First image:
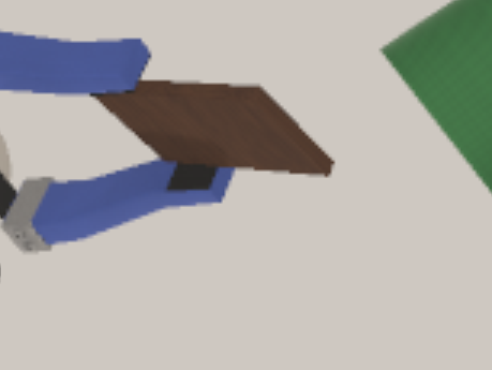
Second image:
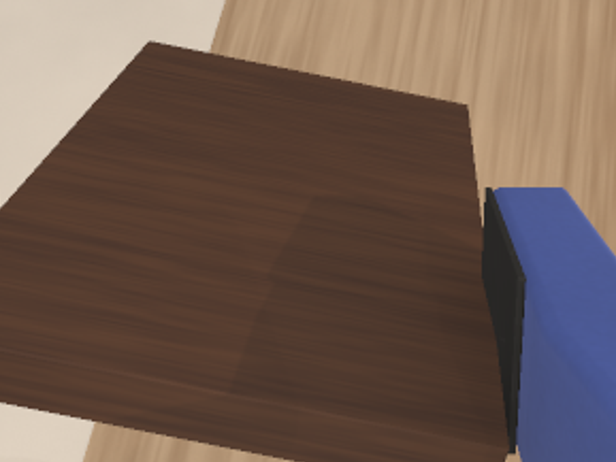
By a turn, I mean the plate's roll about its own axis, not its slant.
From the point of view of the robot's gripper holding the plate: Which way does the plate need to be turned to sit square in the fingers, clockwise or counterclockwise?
counterclockwise
